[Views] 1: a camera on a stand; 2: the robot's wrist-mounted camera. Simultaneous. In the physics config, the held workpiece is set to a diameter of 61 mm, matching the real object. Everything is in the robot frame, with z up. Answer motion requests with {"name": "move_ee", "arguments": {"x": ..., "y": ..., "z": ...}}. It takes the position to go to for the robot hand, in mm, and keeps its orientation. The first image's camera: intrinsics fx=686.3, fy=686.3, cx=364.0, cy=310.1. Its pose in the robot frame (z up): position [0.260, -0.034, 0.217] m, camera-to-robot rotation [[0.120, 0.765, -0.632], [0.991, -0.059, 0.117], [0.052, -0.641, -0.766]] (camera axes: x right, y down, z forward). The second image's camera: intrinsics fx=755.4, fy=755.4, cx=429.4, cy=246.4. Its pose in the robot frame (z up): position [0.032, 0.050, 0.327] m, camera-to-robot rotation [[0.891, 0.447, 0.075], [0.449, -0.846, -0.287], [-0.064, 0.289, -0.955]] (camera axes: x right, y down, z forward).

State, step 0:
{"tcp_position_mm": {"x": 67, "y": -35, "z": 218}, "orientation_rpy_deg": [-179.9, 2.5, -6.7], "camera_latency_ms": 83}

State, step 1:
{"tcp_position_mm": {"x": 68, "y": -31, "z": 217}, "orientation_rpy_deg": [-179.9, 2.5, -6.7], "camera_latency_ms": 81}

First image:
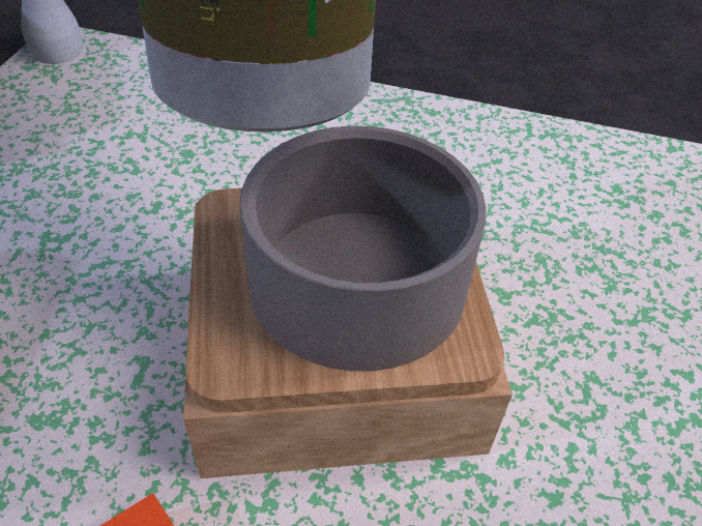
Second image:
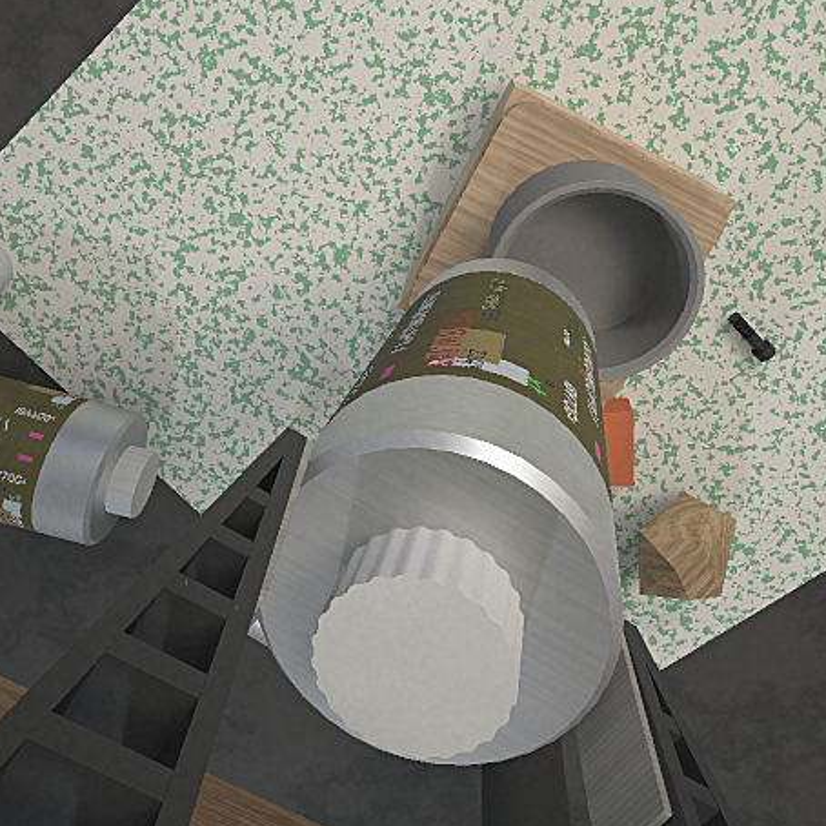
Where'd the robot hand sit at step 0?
{"x": 67, "y": -35, "z": 218}

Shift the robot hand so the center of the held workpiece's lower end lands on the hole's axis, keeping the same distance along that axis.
{"name": "move_ee", "arguments": {"x": 91, "y": -3, "z": 217}}
